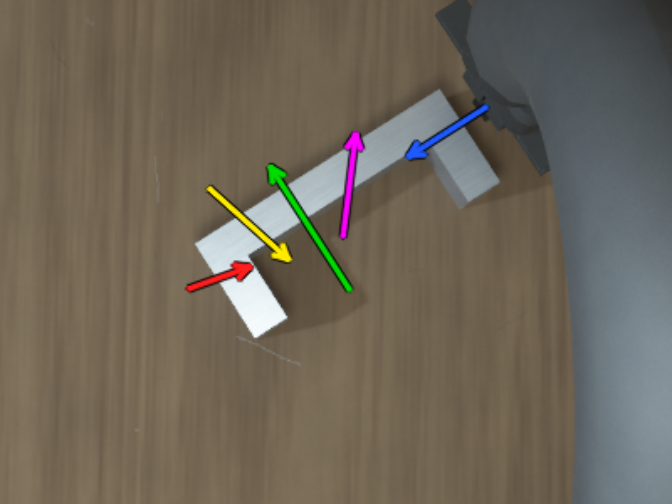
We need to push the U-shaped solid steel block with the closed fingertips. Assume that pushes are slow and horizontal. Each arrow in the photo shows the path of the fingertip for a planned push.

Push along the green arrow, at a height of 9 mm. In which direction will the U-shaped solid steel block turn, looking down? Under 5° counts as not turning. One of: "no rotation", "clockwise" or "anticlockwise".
clockwise
